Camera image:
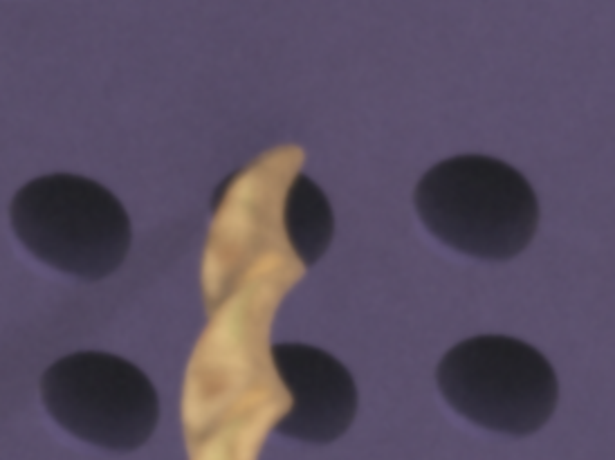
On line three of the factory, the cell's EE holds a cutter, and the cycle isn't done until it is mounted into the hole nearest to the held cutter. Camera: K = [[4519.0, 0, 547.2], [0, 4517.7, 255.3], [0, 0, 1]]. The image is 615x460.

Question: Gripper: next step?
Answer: Tilt the cutter's back end 4° to the left, pivoting on its leading end. Move the cutter 1 mm to the right and 3 mm further from the camera. Then push it straight in.
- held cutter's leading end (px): [264, 177]
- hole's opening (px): [270, 220]
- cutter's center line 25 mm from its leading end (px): [230, 454]
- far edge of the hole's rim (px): [255, 273]
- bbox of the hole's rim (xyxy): [206, 163, 334, 275]
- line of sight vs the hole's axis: 30°
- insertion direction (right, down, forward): [0.08, -0.49, 0.87]
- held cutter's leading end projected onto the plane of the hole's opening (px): [269, 160]
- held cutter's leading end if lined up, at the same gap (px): [265, 237]
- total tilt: 5°
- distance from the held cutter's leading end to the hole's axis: 3 mm
